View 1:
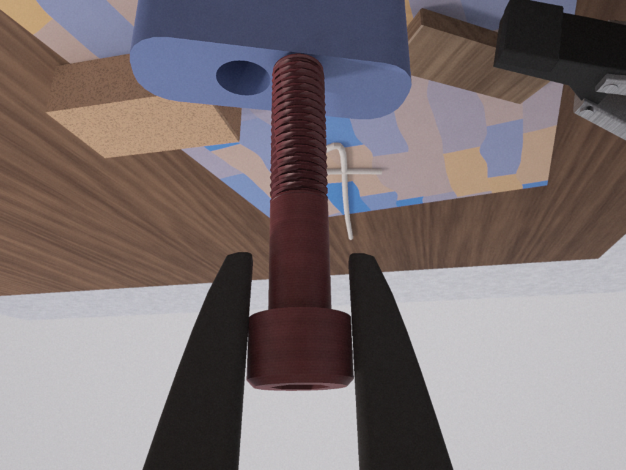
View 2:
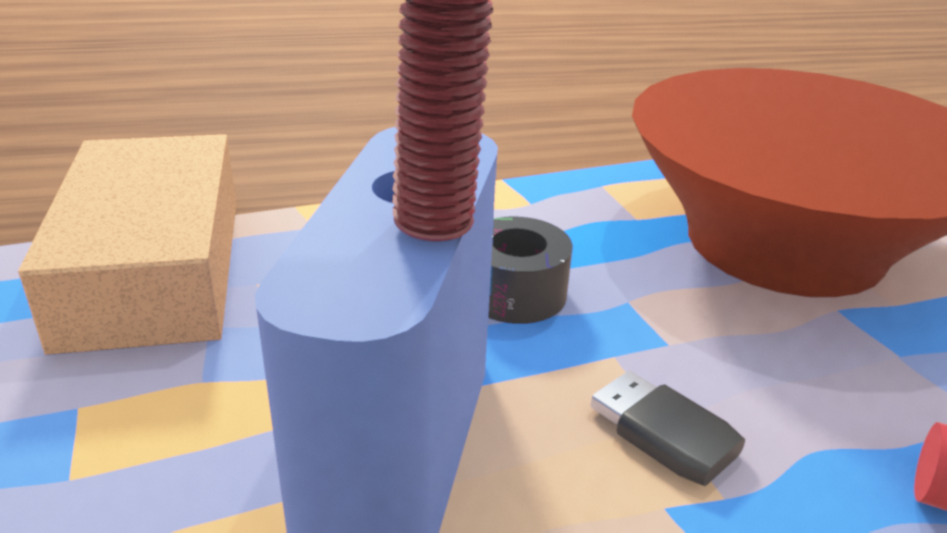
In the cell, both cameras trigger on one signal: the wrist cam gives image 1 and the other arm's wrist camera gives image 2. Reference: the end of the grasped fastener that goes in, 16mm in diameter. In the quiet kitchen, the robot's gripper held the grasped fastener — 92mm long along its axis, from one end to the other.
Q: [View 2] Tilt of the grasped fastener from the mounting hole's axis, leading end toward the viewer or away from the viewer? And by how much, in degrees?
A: 1° away
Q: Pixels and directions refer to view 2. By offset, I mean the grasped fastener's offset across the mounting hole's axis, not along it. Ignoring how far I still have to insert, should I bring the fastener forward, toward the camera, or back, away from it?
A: I should bring it back.
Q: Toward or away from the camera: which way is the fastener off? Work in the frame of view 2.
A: Toward the camera
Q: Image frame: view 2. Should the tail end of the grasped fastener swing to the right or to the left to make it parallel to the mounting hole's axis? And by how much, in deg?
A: 3° left
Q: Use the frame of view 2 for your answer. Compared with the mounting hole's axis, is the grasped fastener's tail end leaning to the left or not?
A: No
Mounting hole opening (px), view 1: (243, 78)
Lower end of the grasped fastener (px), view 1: (298, 71)
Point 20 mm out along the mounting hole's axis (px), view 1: (240, 134)
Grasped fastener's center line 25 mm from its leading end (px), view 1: (298, 141)
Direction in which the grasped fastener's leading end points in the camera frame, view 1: [-0.02, -0.92, 0.38]
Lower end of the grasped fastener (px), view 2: (433, 221)
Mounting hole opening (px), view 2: (411, 186)
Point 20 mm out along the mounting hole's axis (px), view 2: (411, 96)
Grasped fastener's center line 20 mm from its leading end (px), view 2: (439, 125)
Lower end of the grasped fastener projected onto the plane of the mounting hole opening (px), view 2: (433, 228)
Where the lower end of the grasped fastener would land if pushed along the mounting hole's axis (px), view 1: (298, 66)
